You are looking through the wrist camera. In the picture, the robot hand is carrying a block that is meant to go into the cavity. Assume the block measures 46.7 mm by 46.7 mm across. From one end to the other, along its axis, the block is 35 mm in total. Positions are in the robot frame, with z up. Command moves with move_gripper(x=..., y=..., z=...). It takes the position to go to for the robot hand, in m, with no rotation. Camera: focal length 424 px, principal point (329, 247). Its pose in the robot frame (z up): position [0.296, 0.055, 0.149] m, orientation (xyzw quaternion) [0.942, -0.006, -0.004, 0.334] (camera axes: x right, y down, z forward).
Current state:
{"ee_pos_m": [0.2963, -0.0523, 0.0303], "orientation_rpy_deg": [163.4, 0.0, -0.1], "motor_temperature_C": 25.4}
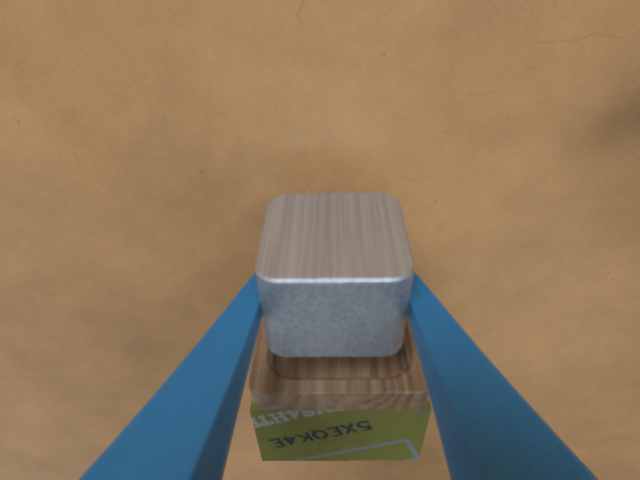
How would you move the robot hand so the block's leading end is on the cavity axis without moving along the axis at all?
move_gripper(x=0.2979, y=-0.0523, z=0.0277)
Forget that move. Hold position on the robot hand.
move_gripper(x=0.2963, y=-0.0523, z=0.0303)
